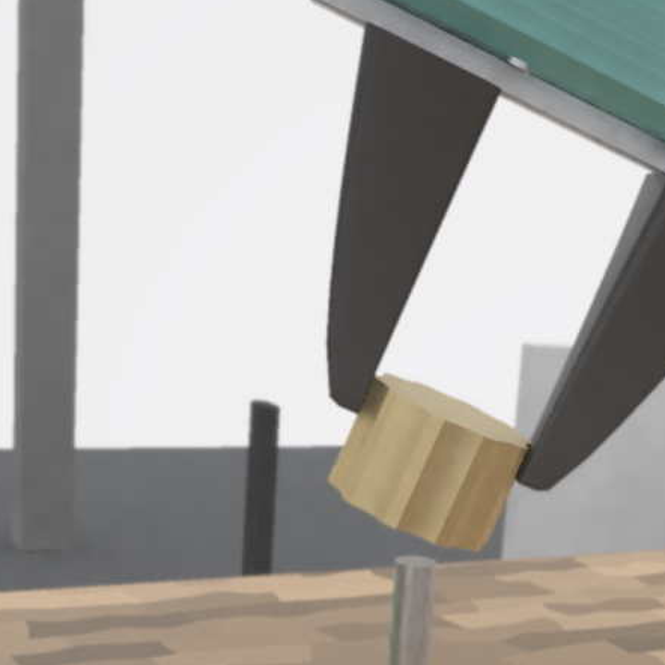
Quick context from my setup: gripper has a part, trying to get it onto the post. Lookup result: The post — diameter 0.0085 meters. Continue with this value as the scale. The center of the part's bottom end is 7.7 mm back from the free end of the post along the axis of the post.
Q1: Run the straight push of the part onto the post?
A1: Not yet. Tilt the part's tail end 19° left, pivoting on its lower end. Move the part 2.4 mm right and 11.1 mm towards the camera. Then slide it straight on.
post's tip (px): (416, 561)
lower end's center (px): (408, 511)
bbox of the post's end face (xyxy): [395, 555, 437, 567]
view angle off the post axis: 75°
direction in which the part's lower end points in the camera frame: [-0.42, 0.89, 0.18]
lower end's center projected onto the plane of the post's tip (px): (405, 546)
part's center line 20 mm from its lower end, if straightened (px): (415, 418)
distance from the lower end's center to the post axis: 11.3 mm
